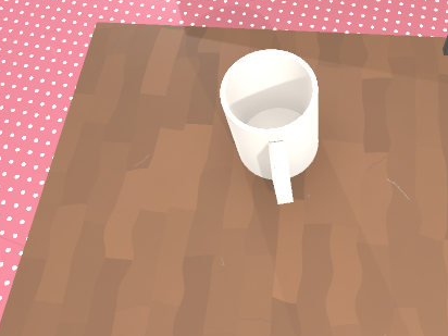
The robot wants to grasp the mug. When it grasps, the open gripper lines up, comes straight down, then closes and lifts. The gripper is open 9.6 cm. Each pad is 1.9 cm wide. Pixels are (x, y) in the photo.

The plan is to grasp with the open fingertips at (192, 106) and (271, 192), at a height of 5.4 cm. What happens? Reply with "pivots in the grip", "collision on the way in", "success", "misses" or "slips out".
collision on the way in
